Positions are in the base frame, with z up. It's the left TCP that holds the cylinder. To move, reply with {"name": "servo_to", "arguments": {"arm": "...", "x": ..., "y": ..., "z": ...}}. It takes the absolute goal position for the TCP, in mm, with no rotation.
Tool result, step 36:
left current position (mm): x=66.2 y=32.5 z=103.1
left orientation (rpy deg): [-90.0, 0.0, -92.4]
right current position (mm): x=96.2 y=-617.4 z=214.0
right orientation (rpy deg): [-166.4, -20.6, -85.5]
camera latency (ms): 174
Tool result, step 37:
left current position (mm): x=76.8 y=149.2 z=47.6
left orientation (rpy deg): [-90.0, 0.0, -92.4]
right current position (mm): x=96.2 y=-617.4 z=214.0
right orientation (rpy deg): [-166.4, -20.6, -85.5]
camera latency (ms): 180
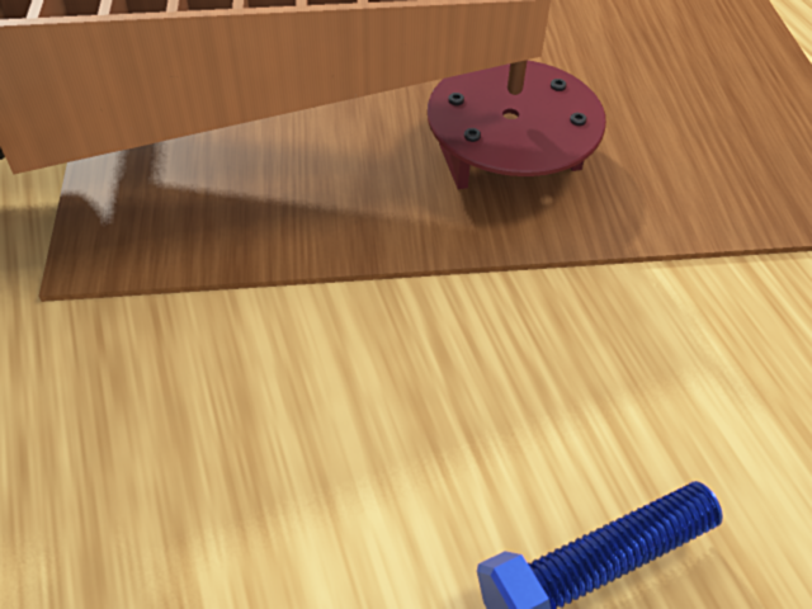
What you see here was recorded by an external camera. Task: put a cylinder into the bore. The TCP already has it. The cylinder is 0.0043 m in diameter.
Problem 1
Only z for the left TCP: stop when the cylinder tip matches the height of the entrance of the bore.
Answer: {"name": "servo_to", "arguments": {"arm": "left", "x": 76.8, "y": 149.2, "z": 40.8}}
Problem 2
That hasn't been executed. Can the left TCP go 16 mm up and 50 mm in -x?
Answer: {"name": "servo_to", "arguments": {"arm": "left", "x": 26.8, "y": 149.2, "z": 63.6}}
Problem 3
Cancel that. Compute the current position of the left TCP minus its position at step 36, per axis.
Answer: x=10.6 y=116.7 z=-55.5
